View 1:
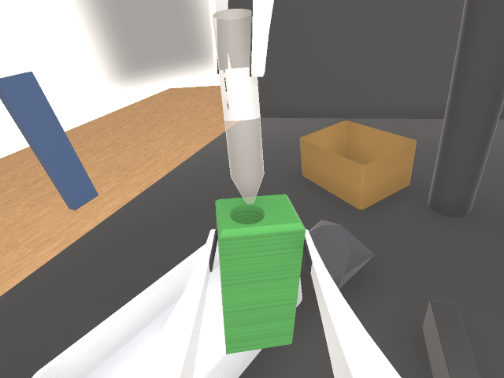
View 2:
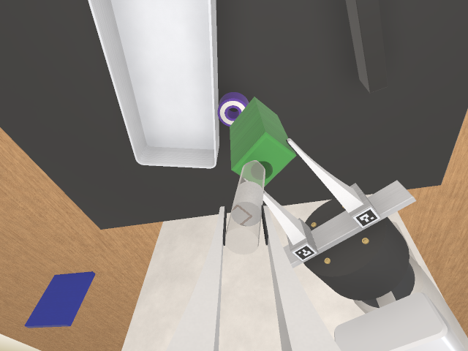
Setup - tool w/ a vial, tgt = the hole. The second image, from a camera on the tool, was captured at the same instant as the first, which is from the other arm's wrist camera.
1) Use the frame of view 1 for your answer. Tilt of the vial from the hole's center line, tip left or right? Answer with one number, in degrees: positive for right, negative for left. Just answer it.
5
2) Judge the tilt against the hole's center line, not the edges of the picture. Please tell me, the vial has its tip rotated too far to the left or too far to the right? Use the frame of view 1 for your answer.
Too far to the right.
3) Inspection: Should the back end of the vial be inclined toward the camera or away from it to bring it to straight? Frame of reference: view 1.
The back end should be inclined 9° toward the camera.
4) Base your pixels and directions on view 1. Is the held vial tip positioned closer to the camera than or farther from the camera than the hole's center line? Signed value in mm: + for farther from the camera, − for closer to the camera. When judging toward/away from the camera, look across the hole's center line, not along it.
8.5
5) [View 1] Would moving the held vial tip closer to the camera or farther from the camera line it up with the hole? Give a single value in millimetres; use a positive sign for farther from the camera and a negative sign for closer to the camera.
-8.5
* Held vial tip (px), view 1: (250, 202)
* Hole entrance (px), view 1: (247, 213)
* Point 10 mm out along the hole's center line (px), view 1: (247, 194)
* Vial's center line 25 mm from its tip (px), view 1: (245, 149)
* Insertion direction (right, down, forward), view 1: [-0.01, 0.88, 0.48]
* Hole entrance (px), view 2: (261, 170)
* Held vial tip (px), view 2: (255, 162)
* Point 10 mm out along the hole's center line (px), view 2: (263, 178)
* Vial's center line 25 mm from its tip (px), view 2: (251, 181)
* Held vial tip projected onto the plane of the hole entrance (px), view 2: (255, 162)
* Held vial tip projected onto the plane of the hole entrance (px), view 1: (250, 203)
